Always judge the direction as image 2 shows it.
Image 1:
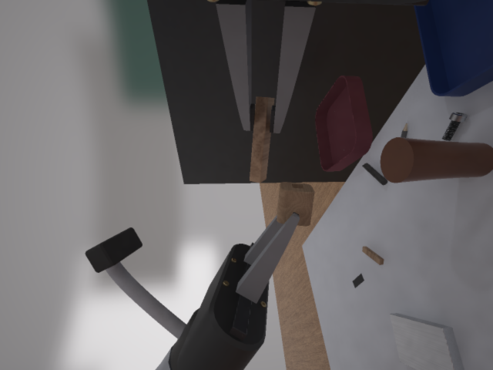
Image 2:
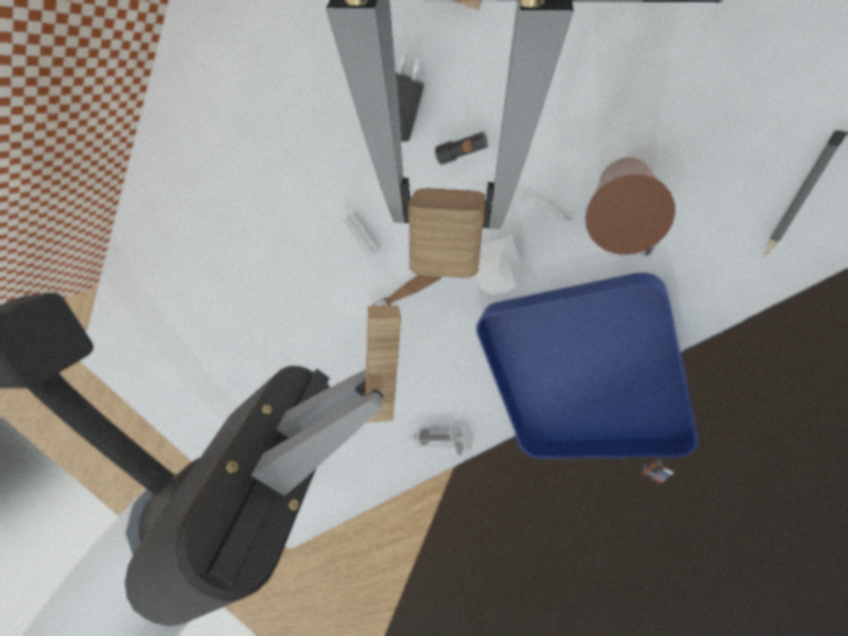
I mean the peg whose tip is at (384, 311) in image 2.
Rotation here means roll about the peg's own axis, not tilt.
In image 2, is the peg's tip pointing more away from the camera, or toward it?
Toward
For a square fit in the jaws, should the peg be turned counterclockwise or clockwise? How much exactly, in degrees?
19 degrees clockwise
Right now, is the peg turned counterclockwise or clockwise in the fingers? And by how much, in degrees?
19 degrees counterclockwise
